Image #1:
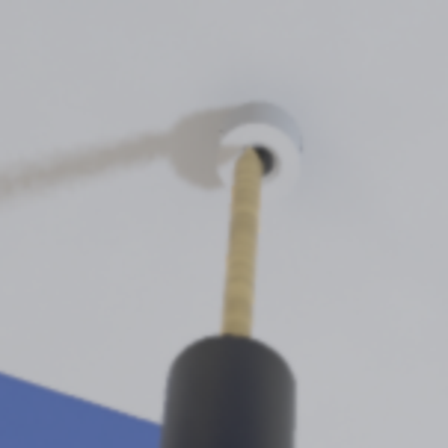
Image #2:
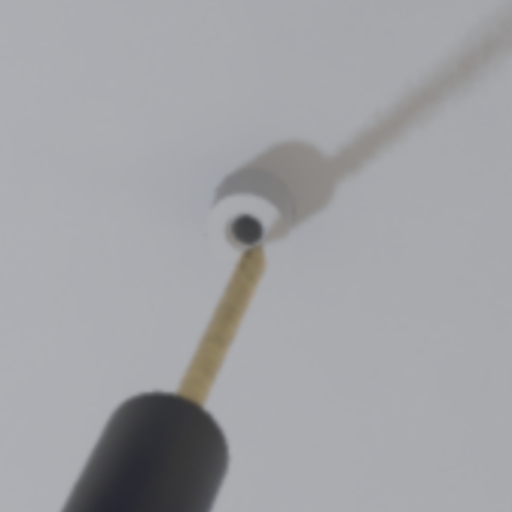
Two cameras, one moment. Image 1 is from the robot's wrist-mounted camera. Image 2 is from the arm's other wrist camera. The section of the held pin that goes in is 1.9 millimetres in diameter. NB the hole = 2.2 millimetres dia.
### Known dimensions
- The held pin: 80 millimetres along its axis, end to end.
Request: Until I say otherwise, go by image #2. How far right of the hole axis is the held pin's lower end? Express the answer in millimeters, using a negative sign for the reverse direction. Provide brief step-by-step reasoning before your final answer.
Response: Tip at x=260, y=245, hole at x=246, y=232
Gap along the axis ≈ 0.2 mm
Pushed straight in, it lands at x=261, y=244
Its miss has a component of 17.2 px right
Scale that way ≈ 14.8 px/mm
Offset = 17.2 / 14.8 = 1.2 mm
Answer: 1.2
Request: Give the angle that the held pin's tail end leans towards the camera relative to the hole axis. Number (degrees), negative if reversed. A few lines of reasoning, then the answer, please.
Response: Tip at x=260, y=245
30 mm back along its center line: x=164, y=453
If it were straight, that would be at x=190, y=489
The difference has a component of 25.5 px closer to the camera
At about 14.37 px/mm, that's 25.5 / 14.37 = 1.8 mm
Its tail end leans asin(1.8 / 30) = 3° that way, so its tip points farther from the camera
Answer: 3
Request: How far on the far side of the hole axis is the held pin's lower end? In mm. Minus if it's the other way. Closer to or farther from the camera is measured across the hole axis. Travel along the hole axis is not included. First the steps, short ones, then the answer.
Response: Image #2: tip at x=260, y=245, hole at x=246, y=232
Image #1: tip at x=249, y=147, hole at x=258, y=163
Let g be the gap along the axis, d the offset away from image #2's camera, and s the offset to the right in image #2
s ≈ 1.2 mm
In image #2 it looks 0.5 mm out along the axis: 0.48 g + 0.88 d - 0.01 s = 0.5
In image #1 it looks -0.9 mm out along the axis: 0.38 g - 0.77 d - 0.51 s = -0.9
Solving: g = 0.2 mm, d = 0.5 mm
Answer: 0.5
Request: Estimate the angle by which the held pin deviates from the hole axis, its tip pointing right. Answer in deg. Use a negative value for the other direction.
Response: 4
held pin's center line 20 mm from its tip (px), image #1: x=238, y=302
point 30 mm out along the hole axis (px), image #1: x=234, y=369
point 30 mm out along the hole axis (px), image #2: x=173, y=475
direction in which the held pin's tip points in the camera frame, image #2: [0.12, -0.59, 0.80]
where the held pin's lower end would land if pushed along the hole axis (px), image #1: x=249, y=146
